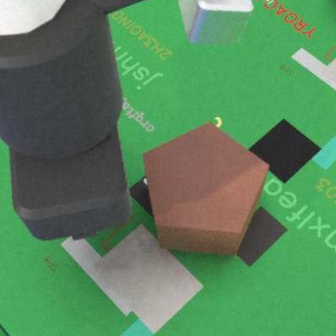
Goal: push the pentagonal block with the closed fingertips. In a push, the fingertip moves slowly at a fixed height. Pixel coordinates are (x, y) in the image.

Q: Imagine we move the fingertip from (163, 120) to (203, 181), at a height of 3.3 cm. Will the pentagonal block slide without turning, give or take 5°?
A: Yes
